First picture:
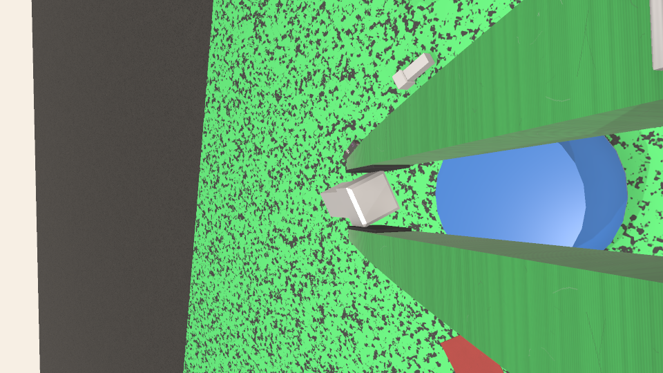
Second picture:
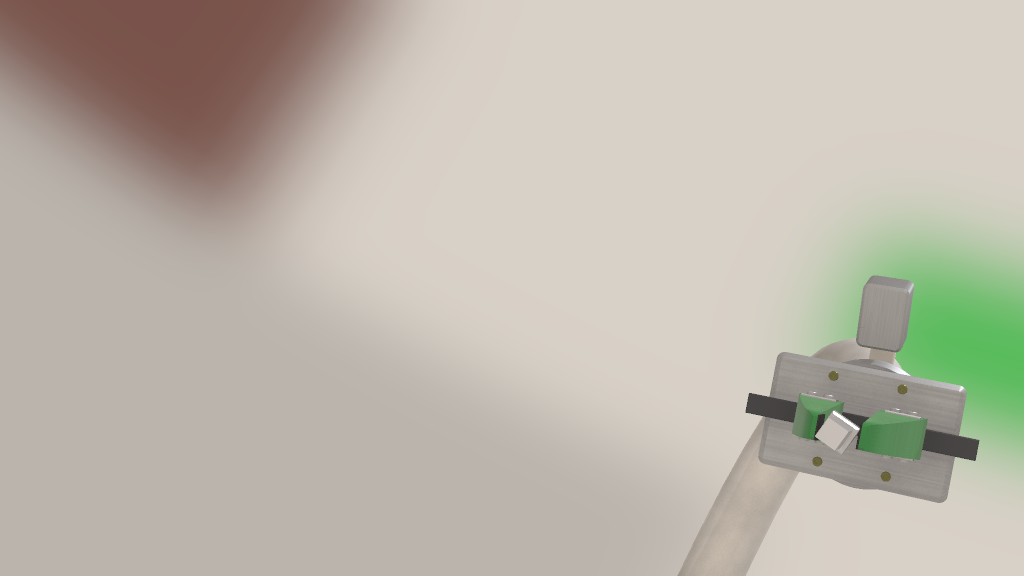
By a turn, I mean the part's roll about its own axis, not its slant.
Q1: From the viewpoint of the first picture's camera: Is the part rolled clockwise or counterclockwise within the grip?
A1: Counterclockwise
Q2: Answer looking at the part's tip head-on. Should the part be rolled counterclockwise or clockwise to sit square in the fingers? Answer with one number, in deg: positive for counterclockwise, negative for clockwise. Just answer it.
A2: 24
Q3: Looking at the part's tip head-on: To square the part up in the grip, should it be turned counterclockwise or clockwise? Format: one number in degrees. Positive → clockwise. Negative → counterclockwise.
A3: -24
